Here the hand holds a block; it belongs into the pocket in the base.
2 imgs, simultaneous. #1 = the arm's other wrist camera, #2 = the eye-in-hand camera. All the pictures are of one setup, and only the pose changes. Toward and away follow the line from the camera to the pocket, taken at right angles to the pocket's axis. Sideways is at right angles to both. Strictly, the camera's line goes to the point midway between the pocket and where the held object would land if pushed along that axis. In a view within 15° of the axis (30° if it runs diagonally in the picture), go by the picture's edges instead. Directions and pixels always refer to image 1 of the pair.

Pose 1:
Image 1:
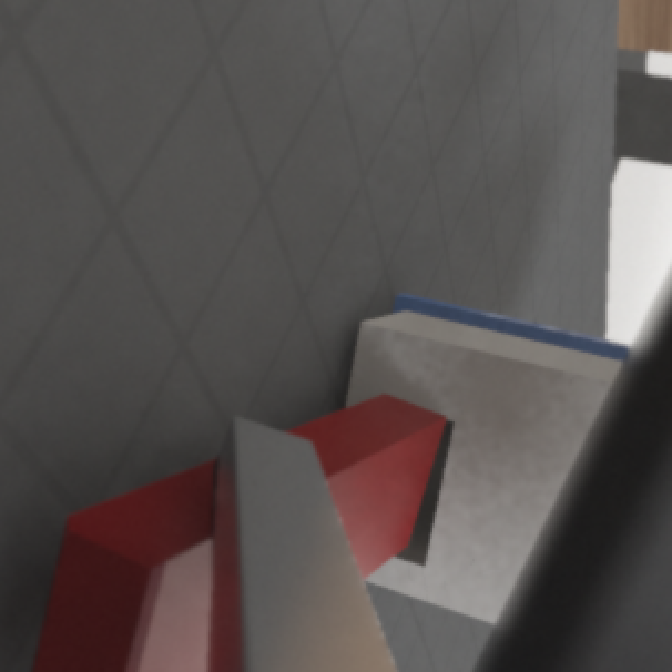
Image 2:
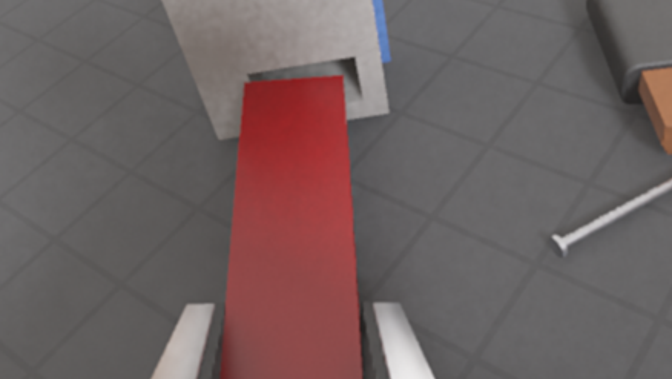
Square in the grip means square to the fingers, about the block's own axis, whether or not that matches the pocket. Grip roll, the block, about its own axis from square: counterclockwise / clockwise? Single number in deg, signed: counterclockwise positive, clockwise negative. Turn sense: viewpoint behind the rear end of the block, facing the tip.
+6.9
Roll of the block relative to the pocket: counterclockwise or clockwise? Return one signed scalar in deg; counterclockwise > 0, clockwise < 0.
-5.4
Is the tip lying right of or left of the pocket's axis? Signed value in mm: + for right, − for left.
-0.4
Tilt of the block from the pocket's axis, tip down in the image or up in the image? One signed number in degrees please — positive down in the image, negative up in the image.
+0.9

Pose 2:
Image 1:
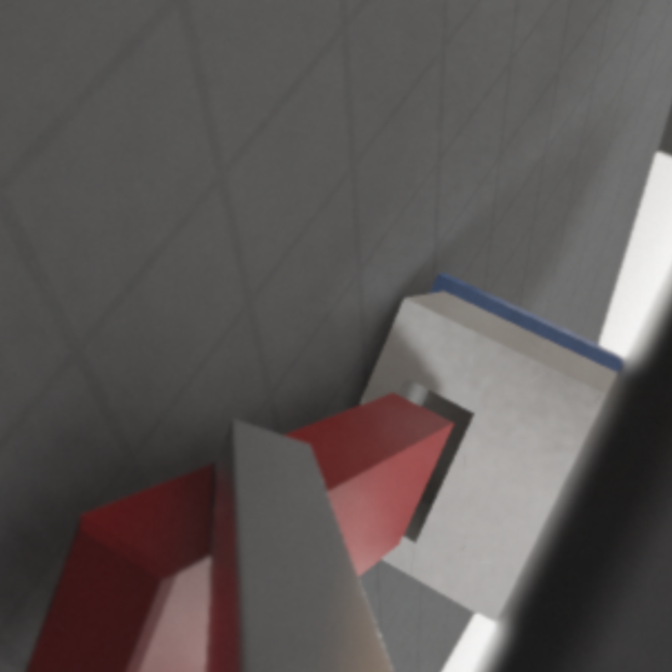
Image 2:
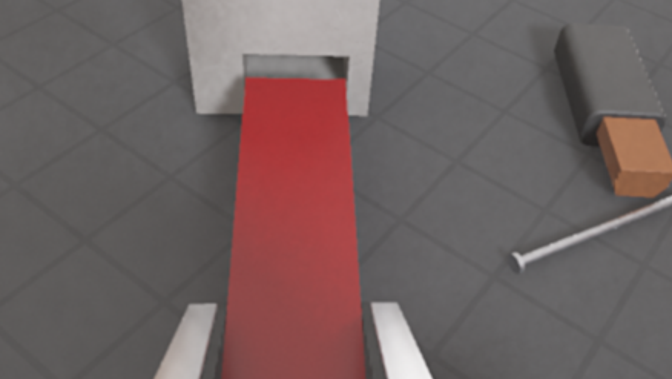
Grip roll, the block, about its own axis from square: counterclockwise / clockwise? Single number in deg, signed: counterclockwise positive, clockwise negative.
0.0
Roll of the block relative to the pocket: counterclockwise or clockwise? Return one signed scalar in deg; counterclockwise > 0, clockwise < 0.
0.0
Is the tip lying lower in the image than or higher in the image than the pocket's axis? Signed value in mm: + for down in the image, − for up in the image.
0.0
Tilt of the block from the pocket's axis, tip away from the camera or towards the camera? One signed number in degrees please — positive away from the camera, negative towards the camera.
0.0

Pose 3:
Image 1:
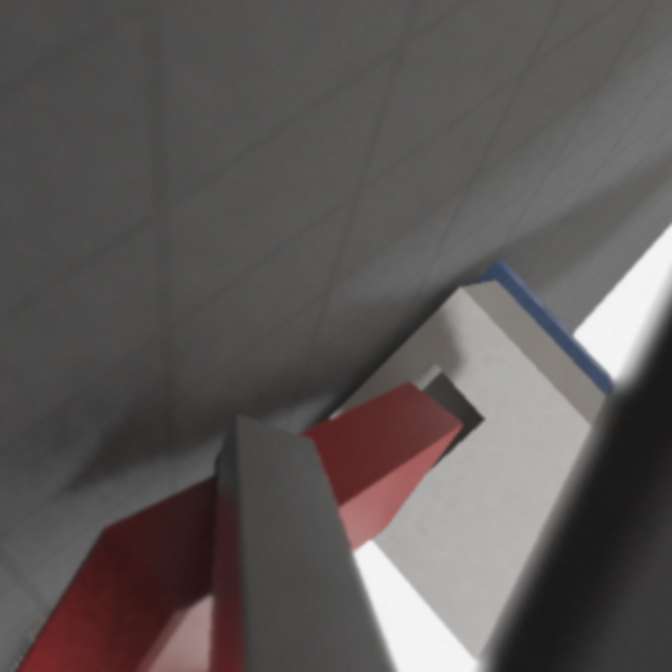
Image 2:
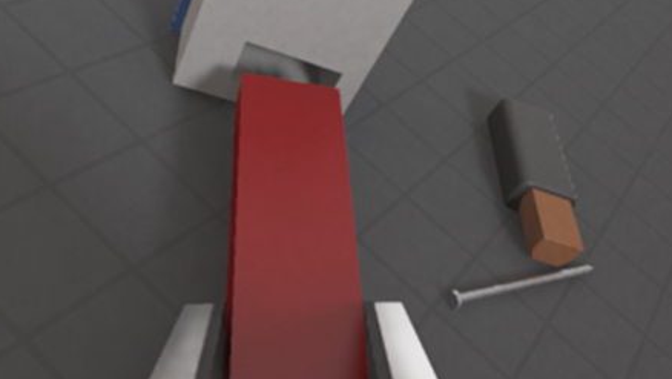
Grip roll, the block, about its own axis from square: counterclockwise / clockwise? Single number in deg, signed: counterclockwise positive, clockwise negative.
-11.9
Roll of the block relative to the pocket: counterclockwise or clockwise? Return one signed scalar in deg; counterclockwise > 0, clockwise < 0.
+10.0
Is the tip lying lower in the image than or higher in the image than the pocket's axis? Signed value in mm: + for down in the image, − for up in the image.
+1.8

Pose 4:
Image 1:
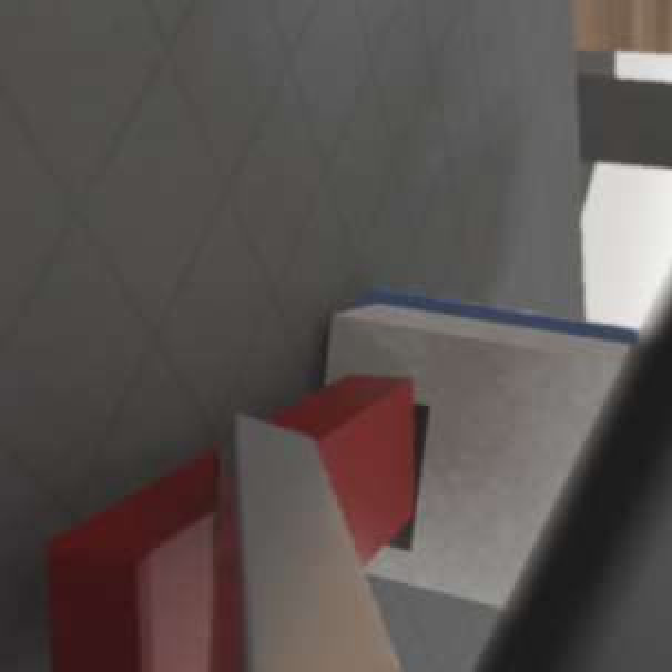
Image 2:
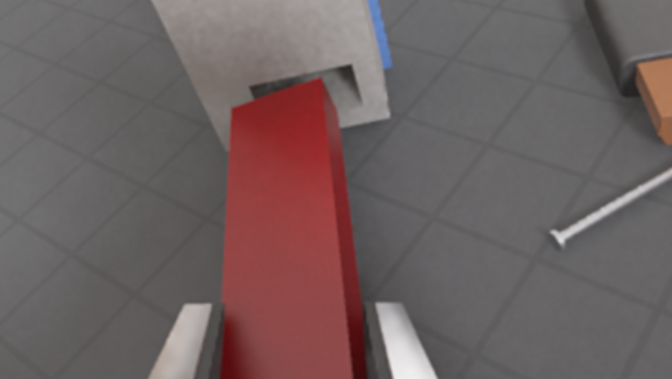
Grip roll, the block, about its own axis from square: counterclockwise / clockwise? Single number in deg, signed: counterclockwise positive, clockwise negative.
+22.8
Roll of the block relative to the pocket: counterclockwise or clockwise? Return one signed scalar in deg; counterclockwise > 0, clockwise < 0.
+6.7
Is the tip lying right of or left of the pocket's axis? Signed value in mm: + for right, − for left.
+0.8
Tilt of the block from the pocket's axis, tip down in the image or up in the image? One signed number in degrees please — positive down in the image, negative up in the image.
-2.3

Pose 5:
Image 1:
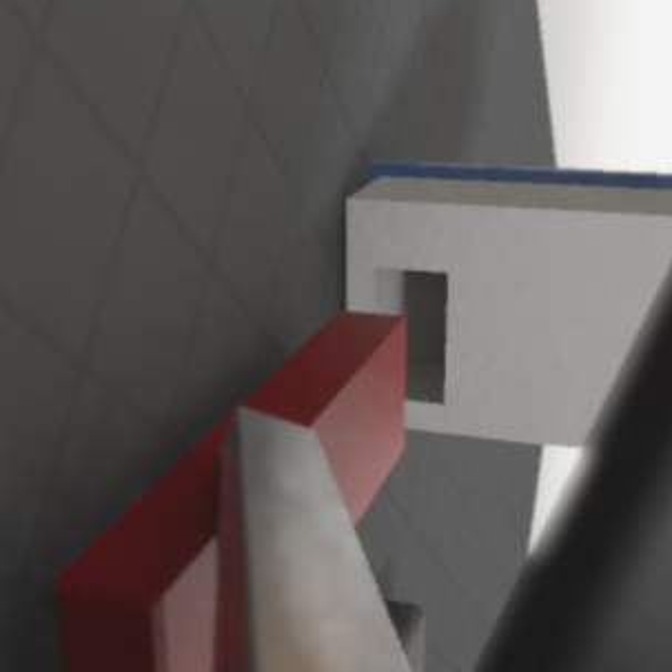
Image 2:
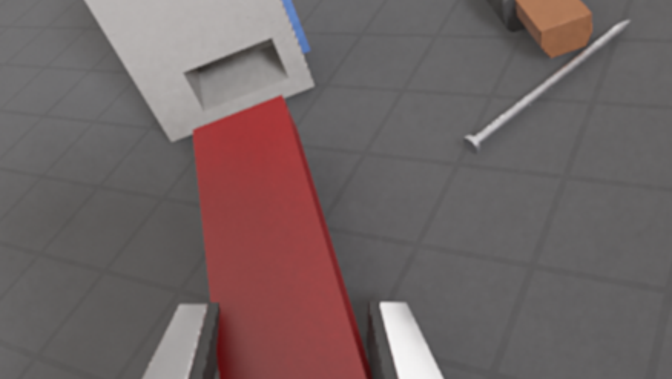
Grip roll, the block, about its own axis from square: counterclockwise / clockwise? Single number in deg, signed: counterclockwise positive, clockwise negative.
+20.1
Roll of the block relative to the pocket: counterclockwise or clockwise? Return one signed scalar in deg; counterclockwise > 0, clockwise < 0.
0.0
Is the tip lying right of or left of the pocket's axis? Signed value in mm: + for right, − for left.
0.0
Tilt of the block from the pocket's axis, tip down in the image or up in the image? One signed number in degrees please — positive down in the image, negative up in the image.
-0.1

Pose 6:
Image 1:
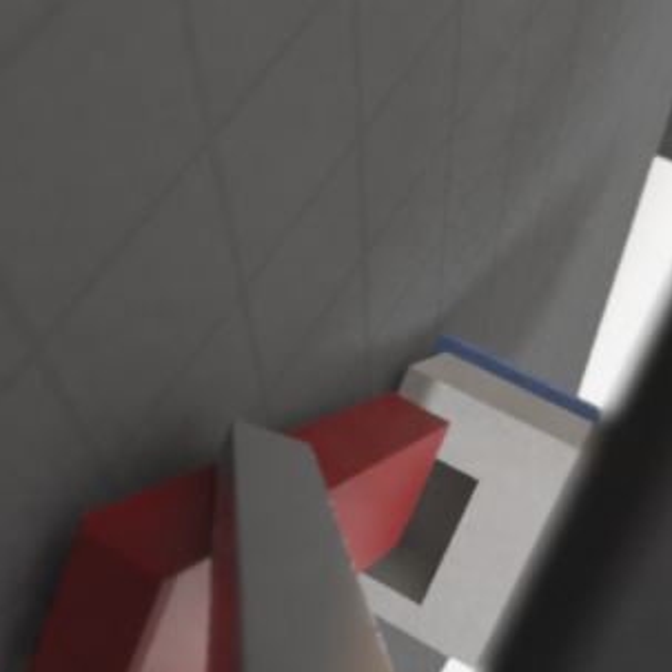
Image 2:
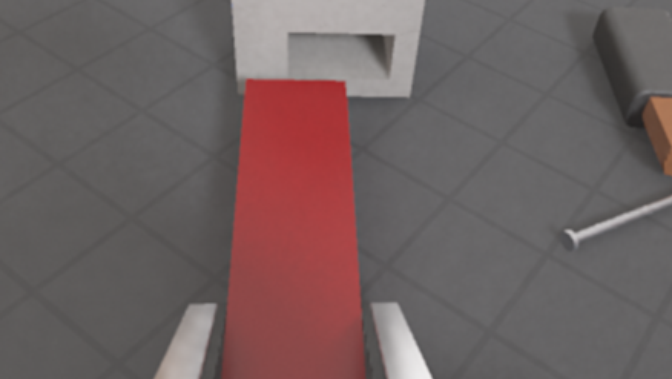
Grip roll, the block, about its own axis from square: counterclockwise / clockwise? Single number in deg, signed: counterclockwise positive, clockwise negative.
0.0
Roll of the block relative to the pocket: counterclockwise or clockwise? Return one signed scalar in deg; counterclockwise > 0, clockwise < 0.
0.0
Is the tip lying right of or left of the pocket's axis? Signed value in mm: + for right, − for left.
-0.9
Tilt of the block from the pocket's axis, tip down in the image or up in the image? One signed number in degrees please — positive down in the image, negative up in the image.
+0.3
